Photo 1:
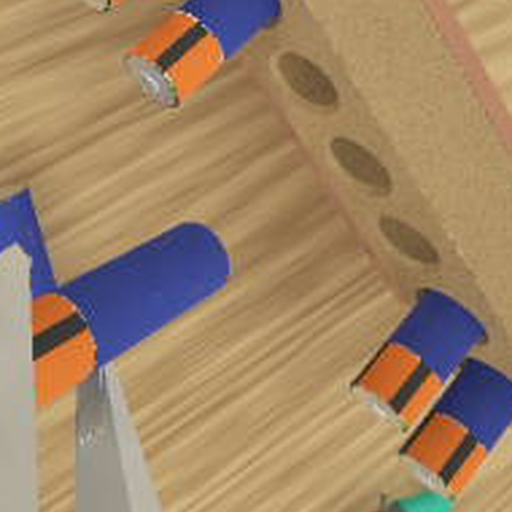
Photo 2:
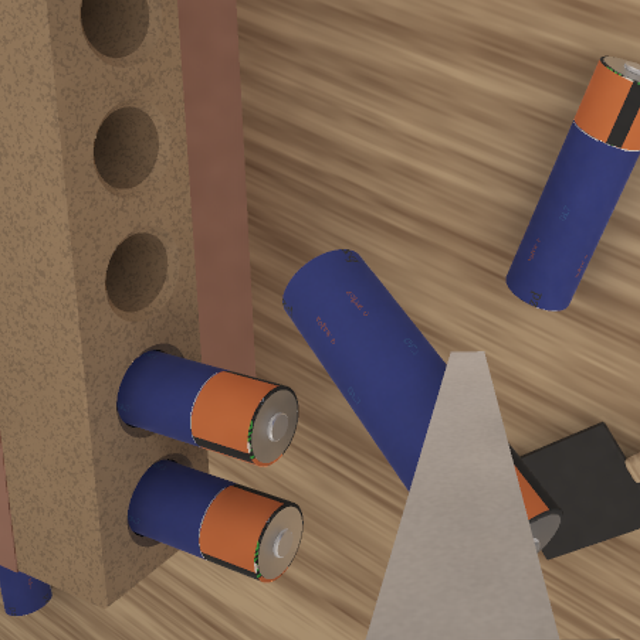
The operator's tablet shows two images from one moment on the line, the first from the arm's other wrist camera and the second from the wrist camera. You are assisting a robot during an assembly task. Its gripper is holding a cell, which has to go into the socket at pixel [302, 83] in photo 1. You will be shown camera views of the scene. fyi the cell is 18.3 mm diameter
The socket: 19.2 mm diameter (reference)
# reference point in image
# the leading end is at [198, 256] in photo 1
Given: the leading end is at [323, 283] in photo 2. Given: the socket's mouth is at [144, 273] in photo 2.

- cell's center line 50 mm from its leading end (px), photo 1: [56, 340]
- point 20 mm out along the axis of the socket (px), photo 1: [255, 129]
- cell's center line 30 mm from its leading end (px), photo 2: [403, 391]
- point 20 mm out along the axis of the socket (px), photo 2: [209, 288]
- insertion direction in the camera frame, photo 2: [-0.89, -0.11, 0.43]
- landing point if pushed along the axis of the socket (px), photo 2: [118, 241]
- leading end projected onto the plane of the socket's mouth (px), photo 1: [338, 112]

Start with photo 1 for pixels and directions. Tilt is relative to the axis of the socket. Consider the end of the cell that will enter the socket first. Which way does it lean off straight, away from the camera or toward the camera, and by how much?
Away from the camera, 32°

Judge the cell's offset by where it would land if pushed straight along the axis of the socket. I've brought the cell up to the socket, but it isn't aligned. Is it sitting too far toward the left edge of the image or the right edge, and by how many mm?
The right edge, 12.1 mm

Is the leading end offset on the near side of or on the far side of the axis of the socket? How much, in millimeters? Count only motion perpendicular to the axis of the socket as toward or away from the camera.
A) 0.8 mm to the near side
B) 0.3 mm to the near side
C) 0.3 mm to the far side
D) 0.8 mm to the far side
A

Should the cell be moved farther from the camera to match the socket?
Yes
